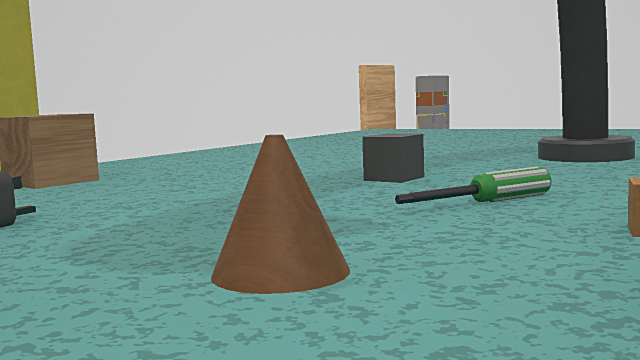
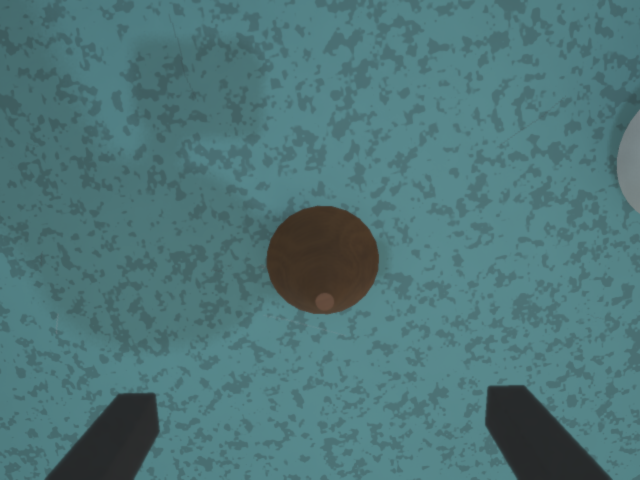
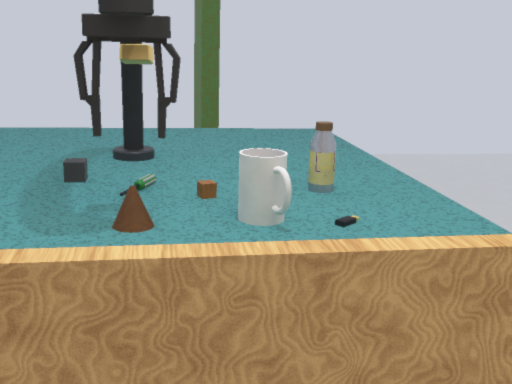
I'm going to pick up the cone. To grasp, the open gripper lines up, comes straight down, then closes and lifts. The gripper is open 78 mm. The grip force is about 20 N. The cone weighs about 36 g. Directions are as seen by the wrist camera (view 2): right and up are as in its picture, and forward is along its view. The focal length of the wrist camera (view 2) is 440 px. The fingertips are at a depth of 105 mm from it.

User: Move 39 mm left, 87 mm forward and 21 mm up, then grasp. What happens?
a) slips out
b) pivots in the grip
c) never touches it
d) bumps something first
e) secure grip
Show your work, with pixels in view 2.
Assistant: Open fingertips: (143, 285) and (322, 282)
Their height above the table: 38 mm
Way in: a finger hits the cone at (322, 292).
Answer: d

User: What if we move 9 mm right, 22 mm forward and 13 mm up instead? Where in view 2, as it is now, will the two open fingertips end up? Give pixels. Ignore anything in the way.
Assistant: (216, 336) and (486, 330)

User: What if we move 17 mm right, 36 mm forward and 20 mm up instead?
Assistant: (253, 305) and (497, 300)

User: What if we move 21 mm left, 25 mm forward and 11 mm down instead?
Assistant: (118, 417) and (383, 411)

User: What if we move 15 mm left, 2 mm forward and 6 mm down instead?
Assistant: (97, 435) and (420, 428)

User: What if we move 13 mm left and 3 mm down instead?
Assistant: (101, 425) and (429, 418)

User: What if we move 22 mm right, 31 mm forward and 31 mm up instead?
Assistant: (265, 271) and (518, 266)
